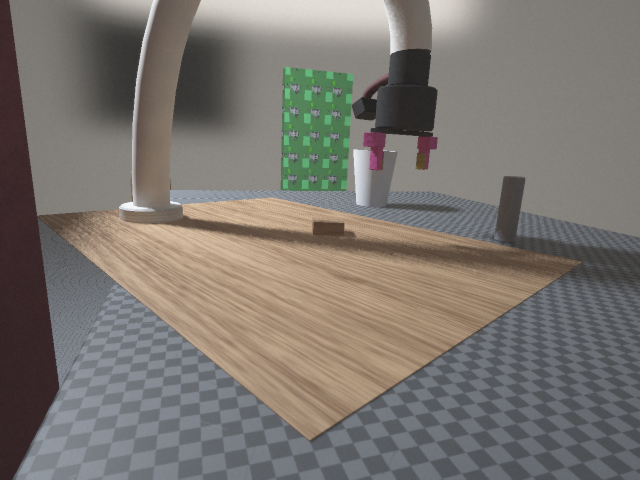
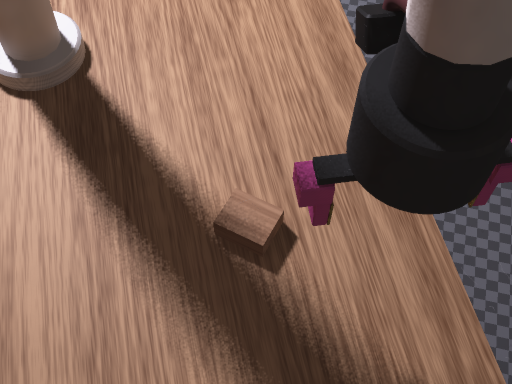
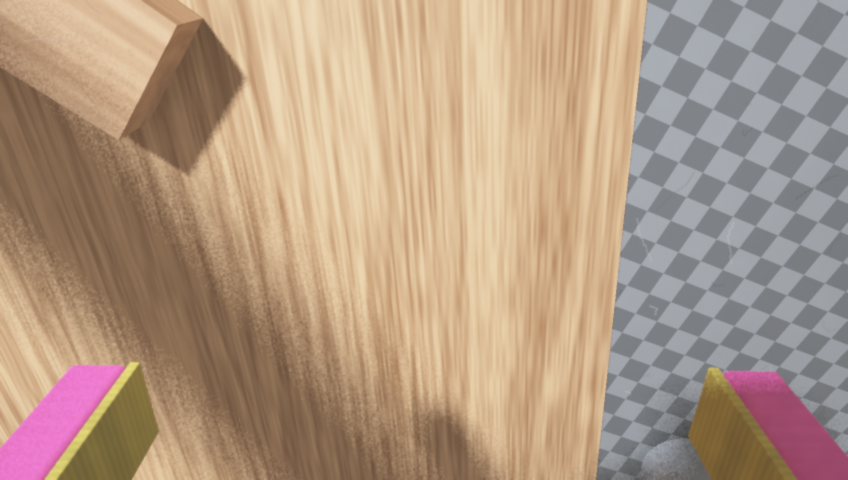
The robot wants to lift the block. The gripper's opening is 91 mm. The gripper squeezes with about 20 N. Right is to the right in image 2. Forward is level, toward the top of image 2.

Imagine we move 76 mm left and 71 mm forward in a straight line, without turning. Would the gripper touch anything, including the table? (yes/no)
no
